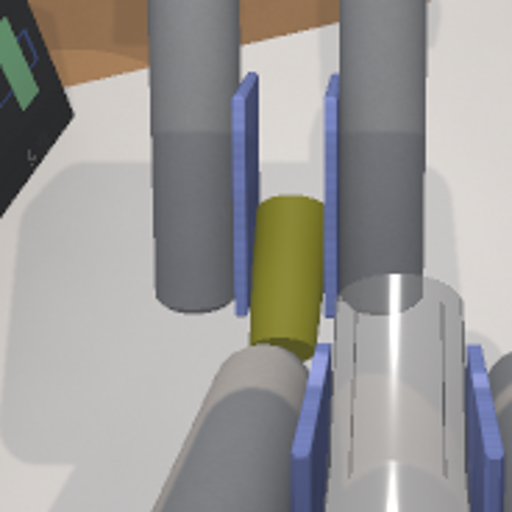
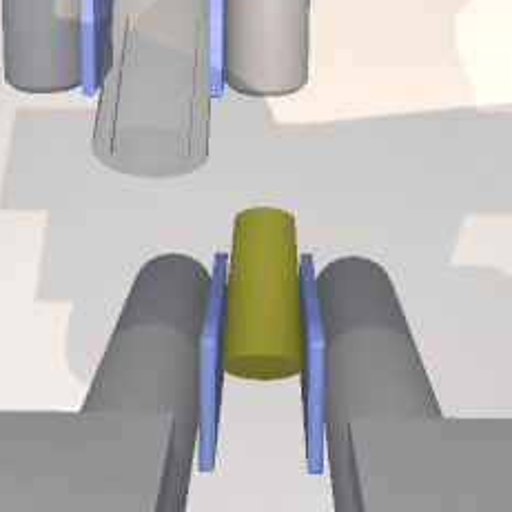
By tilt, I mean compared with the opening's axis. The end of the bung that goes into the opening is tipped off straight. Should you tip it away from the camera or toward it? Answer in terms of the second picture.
toward

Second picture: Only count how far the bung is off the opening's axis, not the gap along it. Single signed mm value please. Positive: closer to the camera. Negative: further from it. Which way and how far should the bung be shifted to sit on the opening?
19

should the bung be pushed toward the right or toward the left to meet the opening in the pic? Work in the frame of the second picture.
toward the left

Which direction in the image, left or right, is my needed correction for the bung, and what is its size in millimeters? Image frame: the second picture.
Left, 19 mm

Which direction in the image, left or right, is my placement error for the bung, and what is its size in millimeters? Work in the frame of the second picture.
Right, 19 mm
